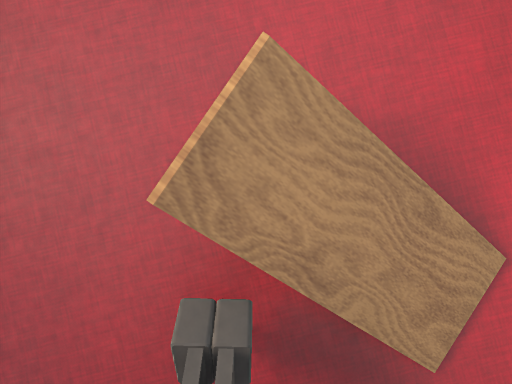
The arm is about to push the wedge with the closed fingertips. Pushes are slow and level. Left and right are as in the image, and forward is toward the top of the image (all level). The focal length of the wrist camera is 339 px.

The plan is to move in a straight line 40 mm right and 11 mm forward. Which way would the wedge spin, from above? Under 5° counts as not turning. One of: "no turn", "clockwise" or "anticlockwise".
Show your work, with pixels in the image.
The push goes from [217, 319] to [345, 284].
In the image, it goes mostly right.
The center of mass is at [315, 206].
The push's line passes below the center of mass.
Pushing right, below the center of mass, turns it counterclockwise.
Answer: anticlockwise

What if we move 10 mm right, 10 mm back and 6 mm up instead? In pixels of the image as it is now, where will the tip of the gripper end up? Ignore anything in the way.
[250, 360]

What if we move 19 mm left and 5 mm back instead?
[157, 335]

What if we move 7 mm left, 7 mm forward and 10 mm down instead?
[199, 290]

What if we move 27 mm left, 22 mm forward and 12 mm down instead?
[146, 243]
